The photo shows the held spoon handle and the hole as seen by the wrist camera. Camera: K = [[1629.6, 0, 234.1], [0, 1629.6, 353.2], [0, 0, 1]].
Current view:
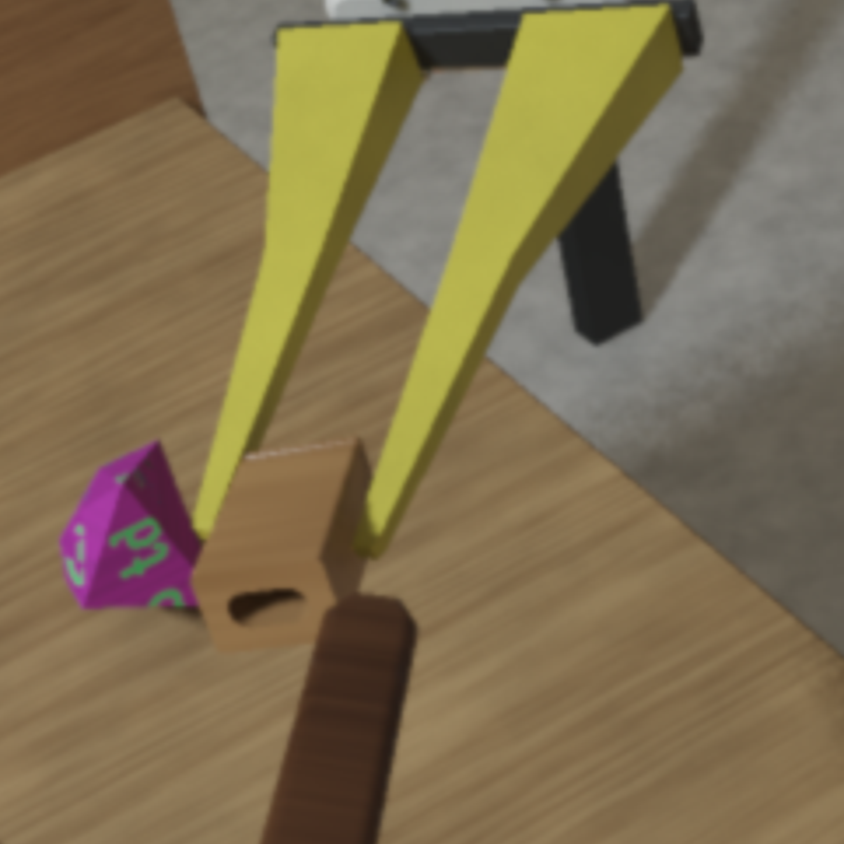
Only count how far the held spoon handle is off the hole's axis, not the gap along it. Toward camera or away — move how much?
50.7 mm away from the camera.
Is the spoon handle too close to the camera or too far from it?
Too close
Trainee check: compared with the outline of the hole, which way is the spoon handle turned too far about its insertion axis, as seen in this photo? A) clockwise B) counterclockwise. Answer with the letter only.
A
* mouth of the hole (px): (268,607)
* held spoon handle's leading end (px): (375,603)
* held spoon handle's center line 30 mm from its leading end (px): (332,786)
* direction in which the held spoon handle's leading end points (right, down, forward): [0.22, -0.49, 0.84]
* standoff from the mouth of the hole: 55.2 mm
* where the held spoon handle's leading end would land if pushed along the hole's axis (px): (434,376)
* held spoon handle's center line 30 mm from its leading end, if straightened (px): (329,781)
